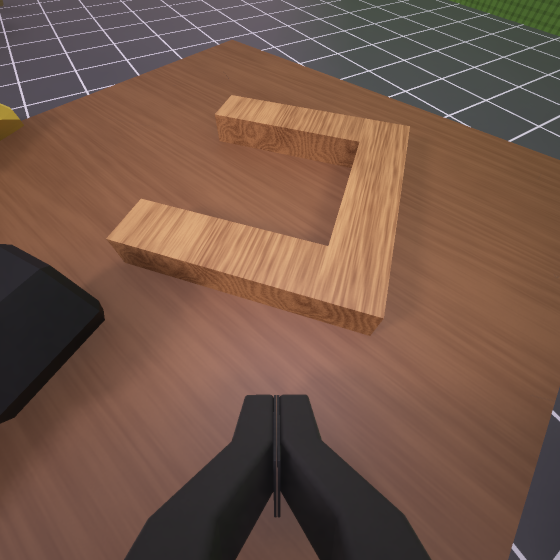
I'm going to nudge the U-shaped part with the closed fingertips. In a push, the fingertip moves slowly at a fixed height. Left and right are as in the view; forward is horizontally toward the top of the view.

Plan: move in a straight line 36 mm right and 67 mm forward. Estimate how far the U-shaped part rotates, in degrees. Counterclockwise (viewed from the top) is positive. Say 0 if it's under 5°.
14

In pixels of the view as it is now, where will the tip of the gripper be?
(355, 257)

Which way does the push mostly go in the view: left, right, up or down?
up

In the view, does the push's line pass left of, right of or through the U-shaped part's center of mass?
Right of it
